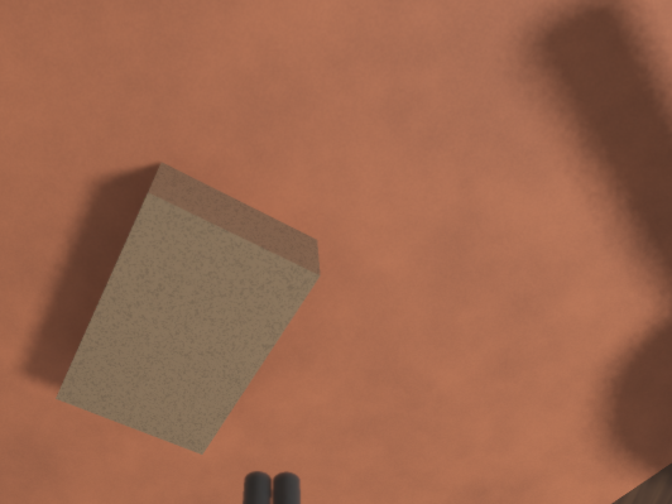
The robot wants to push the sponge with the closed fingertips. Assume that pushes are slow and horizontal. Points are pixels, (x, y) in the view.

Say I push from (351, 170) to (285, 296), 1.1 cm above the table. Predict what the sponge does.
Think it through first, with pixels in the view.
In the view, it goes mostly down.
The center of mass is at (183, 321). Projected to the push's height, it's at (184, 317).
The push's line passes right of the center of mass.
Pushing down, right of the center of mass, turns it clockwise.
Answer: It slides, and turns clockwise by about 15° (seen from above).
